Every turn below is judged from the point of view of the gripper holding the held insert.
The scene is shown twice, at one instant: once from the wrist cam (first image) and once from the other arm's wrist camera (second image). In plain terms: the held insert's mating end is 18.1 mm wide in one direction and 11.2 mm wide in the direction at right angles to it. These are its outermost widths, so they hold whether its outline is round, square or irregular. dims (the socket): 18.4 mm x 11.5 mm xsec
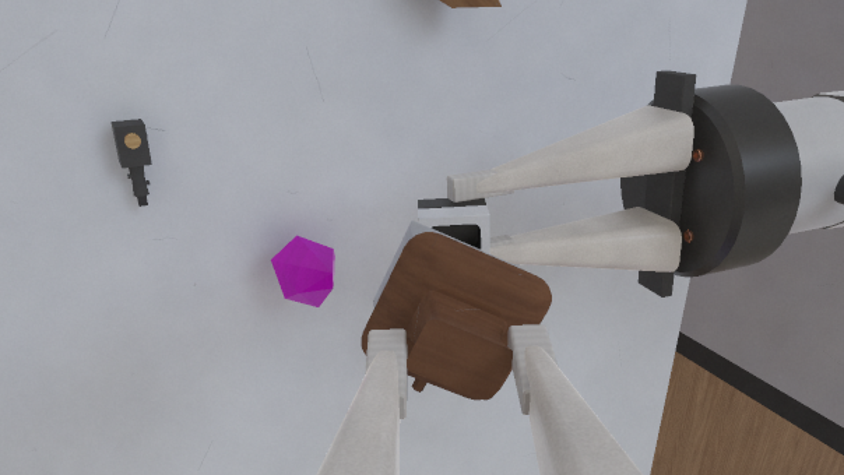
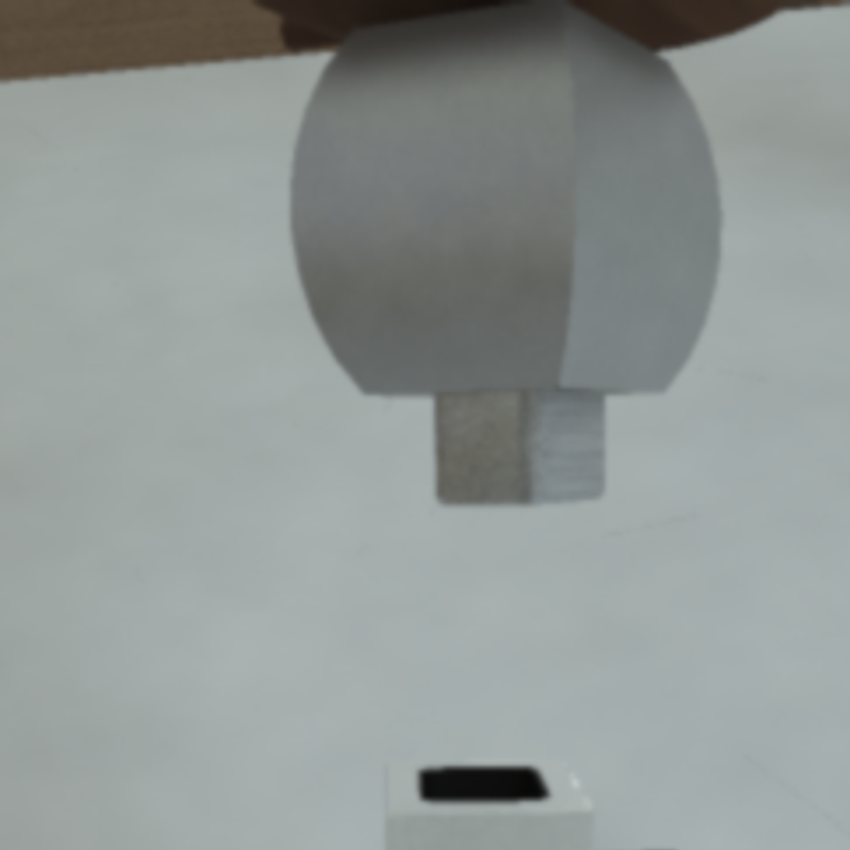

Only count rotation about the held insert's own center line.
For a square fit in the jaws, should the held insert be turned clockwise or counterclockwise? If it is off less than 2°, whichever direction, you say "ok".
Counterclockwise
